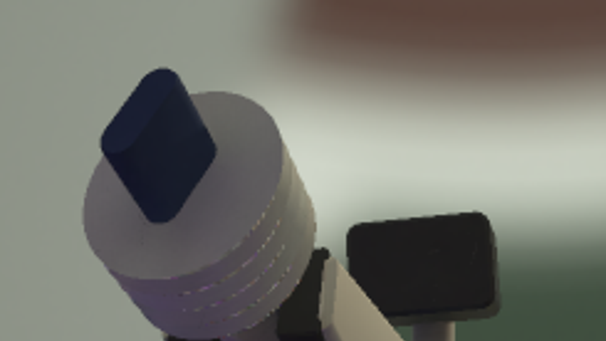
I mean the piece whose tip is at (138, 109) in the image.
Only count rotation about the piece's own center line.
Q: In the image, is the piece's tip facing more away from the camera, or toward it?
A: Toward

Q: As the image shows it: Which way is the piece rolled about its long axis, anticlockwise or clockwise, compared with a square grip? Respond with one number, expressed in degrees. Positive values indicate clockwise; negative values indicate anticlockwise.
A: 26
